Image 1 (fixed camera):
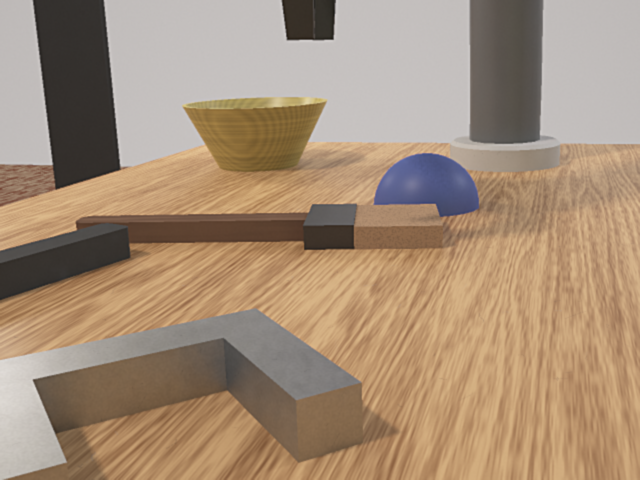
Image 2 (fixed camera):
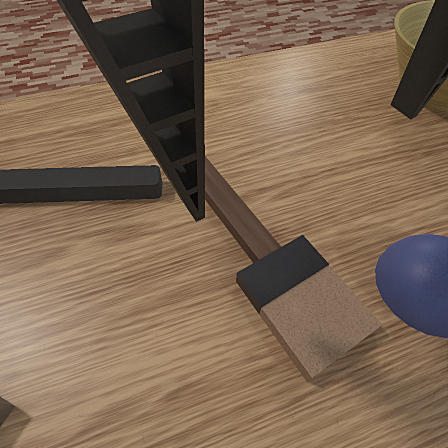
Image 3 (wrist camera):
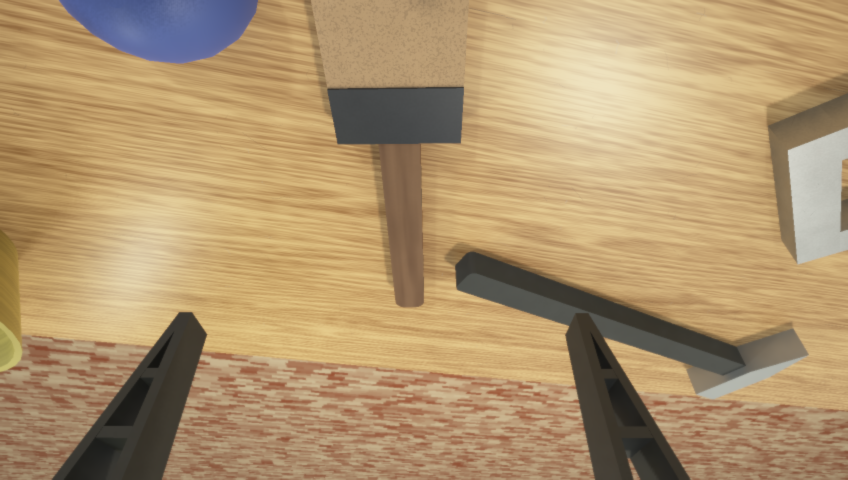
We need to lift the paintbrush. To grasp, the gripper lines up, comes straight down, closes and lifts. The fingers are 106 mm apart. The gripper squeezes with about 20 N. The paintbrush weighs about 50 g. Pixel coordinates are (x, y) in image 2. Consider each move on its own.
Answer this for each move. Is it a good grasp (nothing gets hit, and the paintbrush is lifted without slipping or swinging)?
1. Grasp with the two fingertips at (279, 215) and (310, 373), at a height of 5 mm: No.
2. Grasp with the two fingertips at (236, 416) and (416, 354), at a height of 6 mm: No.
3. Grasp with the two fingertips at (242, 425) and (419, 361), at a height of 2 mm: No.
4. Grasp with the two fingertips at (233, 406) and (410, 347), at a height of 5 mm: No.
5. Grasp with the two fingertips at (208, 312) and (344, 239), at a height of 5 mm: Yes.
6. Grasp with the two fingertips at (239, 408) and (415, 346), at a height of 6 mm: No.
